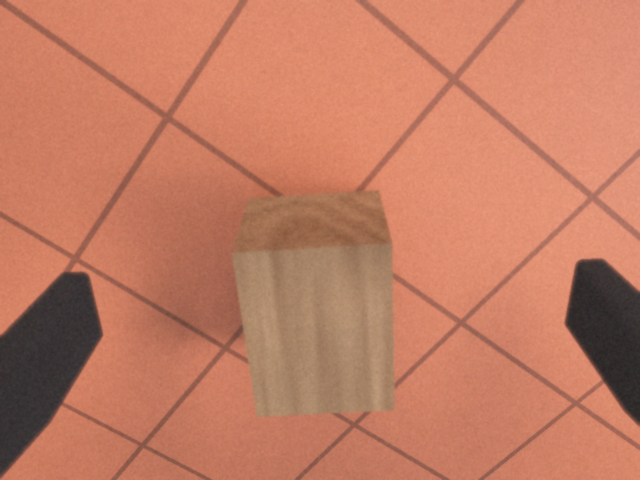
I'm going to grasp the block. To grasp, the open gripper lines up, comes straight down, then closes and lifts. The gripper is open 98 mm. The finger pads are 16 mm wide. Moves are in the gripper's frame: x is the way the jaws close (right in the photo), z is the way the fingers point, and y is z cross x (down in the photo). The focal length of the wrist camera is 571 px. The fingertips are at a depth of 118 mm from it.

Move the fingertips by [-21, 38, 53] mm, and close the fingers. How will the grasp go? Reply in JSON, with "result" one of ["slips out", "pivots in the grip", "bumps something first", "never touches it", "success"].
{"result": "success"}

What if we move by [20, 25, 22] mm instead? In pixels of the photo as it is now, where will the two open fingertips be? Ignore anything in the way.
[221, 340] and [597, 331]

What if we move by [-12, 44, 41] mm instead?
[135, 355] and [455, 348]

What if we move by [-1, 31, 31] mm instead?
[153, 337] and [503, 329]

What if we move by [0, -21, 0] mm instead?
[74, 211] and [587, 197]

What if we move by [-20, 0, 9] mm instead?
[22, 286] and [461, 275]
